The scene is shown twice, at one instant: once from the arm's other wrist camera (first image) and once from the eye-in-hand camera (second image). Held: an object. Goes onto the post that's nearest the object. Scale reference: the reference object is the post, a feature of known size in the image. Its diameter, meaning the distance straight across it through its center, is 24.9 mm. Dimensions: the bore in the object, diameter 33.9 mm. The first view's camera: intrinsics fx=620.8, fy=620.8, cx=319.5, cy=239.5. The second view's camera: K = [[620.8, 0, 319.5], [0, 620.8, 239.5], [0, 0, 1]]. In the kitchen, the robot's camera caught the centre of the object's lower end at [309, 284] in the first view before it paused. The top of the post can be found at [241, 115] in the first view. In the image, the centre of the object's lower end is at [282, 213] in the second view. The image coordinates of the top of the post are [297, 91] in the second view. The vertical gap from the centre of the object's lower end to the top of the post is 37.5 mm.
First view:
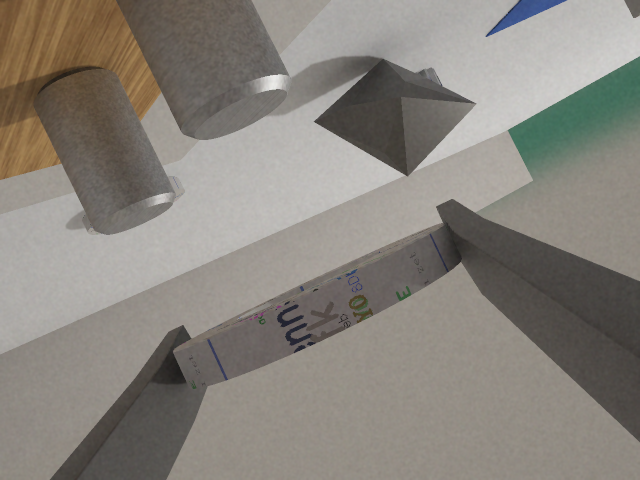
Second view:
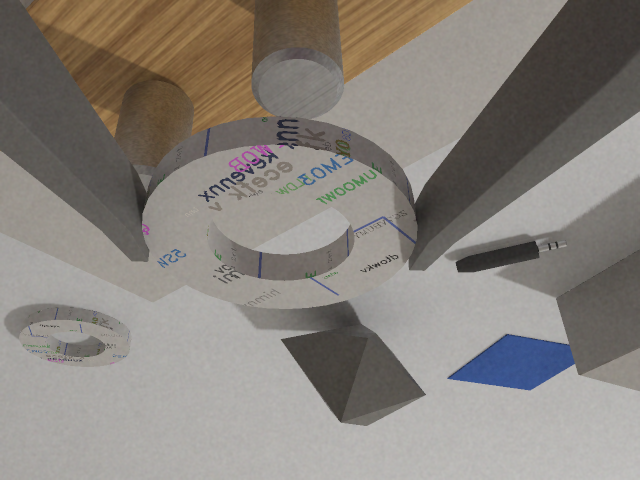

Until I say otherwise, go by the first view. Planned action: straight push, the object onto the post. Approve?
Not yet. Shift the object 6 mm towards the camera. Then guide it straight on.
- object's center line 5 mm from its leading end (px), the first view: [319, 306]
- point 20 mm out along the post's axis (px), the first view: [284, 202]
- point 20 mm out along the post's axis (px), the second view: [298, 145]
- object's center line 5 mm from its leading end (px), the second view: [281, 230]
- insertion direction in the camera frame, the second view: [-0.03, -0.81, 0.58]
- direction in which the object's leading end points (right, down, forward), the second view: [-0.01, -0.81, 0.59]
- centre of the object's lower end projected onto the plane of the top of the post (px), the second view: [282, 106]
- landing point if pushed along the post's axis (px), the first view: [231, 128]

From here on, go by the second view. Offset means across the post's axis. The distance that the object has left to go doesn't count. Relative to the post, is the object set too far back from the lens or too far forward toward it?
Too far back from the lens, 5 mm.
